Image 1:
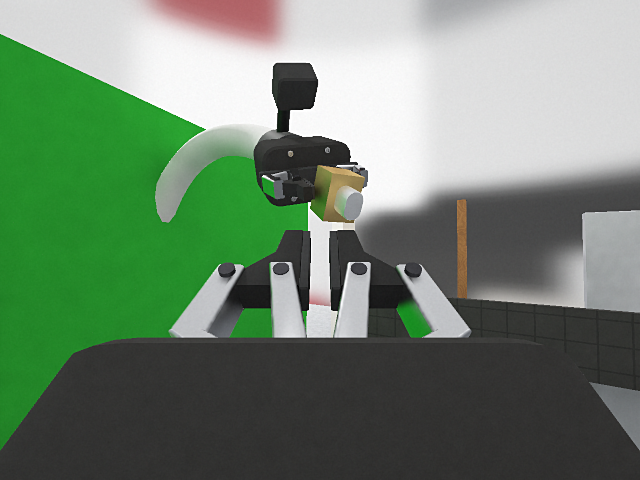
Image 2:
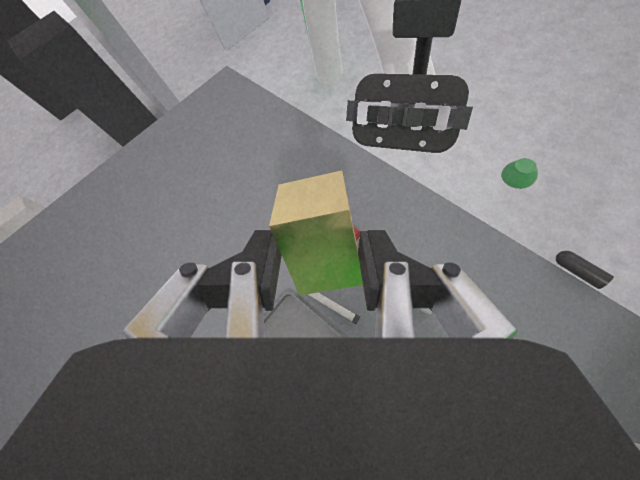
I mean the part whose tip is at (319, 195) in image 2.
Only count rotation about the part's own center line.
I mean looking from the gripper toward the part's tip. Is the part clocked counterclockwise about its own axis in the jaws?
Yes

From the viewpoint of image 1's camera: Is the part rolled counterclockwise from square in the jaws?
No

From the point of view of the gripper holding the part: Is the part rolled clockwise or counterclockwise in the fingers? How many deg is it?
13 degrees counterclockwise
